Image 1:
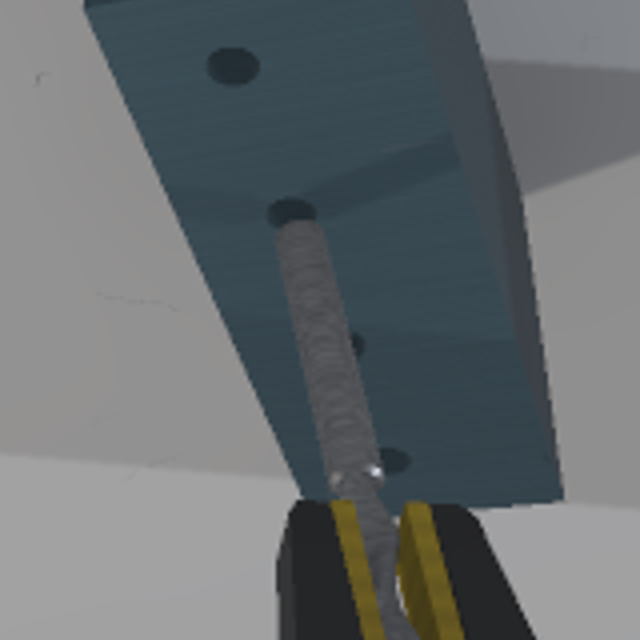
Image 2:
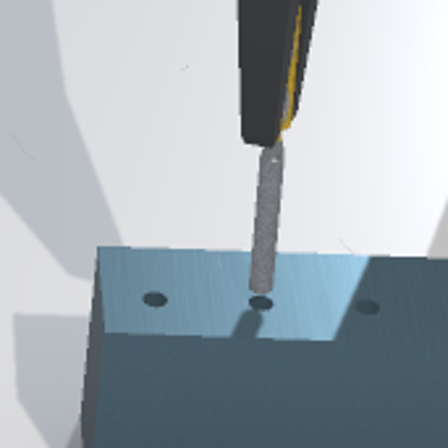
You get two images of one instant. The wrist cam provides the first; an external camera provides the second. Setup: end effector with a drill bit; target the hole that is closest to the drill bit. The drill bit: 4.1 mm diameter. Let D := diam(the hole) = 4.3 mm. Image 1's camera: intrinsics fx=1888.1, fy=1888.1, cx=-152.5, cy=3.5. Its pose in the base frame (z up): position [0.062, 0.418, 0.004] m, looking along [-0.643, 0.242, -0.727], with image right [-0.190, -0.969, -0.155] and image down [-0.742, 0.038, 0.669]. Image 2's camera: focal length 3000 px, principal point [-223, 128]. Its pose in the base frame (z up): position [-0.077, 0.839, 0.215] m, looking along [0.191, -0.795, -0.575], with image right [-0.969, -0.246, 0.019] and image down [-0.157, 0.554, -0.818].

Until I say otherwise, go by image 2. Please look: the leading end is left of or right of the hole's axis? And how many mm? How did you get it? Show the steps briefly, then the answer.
Leading end at [260, 289], hole at [260, 303]
Gap along the axis ≈ 2.4 mm
Pushed straight in, it lands at [259, 300]
Its miss has a component of 2.0 px left
Scale that way ≈ 5.84 px/mm
Offset = 2.0 / 5.84 = 0.3 mm
Answer: left, 0.3 mm

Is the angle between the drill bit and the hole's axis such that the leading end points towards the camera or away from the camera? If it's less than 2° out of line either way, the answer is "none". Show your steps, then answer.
If it were straight, the drill bit would be seen about 53° from end-on
It's seen about 61° from end-on
Its tail end leans 61 - 53 = 8° away from the camera, so its leading end points towards the camera
Answer: towards

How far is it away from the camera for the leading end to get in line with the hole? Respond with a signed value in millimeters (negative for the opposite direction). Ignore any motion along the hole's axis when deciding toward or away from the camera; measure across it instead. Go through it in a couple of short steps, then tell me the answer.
Image 2: leading end at [260, 289], hole at [260, 303]
Image 1: leading end at [298, 233], hole at [291, 215]
Let g be the gap along the axis, d the offset away from image 2's camera, and s the offset to the right in image 2
s ≈ -0.3 mm
In image 2 it looks 2.3 mm out along the axis: 0.79 g + 0.61 d = 2.3
In image 1 it looks 0.6 mm across the axis (right is positive): 1.0 d + 0.06 s = 0.6
Solving: g = 2.4 mm, d = 0.6 mm
Answer: -0.6
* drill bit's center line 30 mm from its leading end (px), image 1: [368, 528]
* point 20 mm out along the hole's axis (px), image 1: [295, 406]
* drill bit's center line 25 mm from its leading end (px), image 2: [271, 160]
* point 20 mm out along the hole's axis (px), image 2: [274, 210]
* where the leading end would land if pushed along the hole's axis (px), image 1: [298, 212]

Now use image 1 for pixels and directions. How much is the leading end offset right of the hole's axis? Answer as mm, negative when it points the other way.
0.6

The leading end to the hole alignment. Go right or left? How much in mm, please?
left, 0.6 mm

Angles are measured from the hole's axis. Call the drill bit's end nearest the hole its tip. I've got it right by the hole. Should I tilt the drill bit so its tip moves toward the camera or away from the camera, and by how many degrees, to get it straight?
Tip toward the camera, 3°

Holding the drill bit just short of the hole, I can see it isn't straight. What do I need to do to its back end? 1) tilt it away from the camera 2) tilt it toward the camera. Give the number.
1
